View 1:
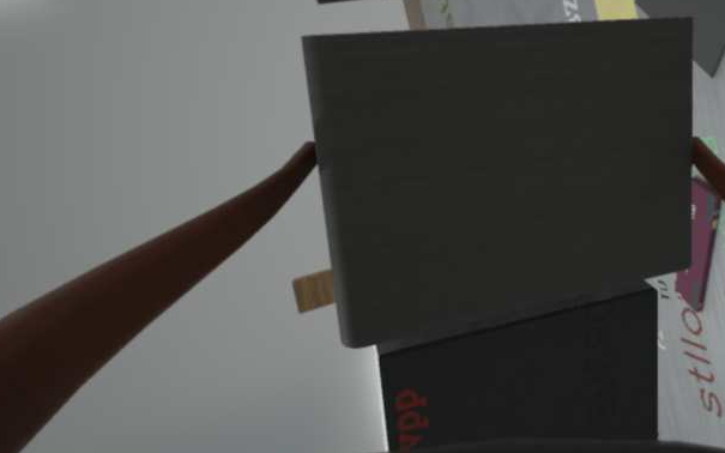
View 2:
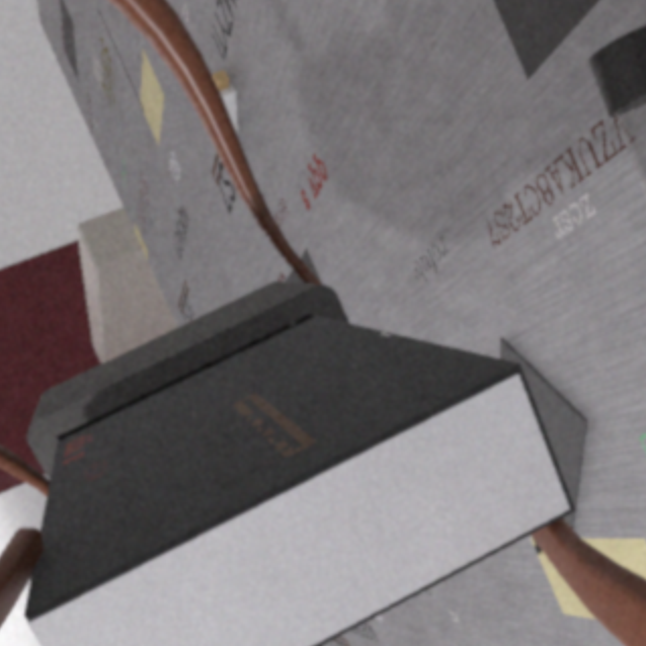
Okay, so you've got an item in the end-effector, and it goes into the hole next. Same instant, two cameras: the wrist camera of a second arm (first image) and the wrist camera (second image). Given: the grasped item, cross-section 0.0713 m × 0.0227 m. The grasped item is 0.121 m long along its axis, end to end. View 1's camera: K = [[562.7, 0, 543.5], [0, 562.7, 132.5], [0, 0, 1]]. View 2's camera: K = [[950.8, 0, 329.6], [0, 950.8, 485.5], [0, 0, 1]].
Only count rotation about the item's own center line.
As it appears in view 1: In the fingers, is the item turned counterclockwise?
no

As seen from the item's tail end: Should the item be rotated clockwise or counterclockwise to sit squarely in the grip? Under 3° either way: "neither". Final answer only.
clockwise

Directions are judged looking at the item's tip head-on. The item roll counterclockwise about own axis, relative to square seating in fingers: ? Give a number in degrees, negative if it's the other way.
-21.8
